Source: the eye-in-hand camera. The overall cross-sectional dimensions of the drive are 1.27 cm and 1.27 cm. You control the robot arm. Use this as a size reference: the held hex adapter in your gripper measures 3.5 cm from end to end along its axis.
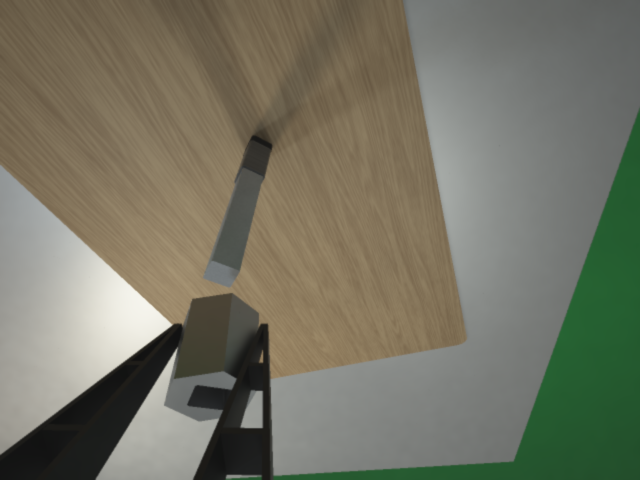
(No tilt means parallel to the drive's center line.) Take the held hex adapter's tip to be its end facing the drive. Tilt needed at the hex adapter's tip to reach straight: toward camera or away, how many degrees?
Toward, 7°
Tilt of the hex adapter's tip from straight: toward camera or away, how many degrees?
Away, 7°
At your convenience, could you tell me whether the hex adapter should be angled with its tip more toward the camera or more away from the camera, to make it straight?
Toward
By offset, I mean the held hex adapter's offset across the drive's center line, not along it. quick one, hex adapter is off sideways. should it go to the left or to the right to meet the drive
to the left
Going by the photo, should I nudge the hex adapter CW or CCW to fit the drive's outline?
Nudge it 5° CW.
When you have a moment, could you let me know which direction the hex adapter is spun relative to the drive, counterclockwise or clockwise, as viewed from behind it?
Counterclockwise
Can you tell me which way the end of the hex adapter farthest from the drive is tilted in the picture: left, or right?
Right
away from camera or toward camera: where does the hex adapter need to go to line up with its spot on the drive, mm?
toward camera, 8.4 mm
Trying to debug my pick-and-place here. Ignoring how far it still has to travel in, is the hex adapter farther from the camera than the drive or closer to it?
Farther
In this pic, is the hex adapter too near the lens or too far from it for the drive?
Too far
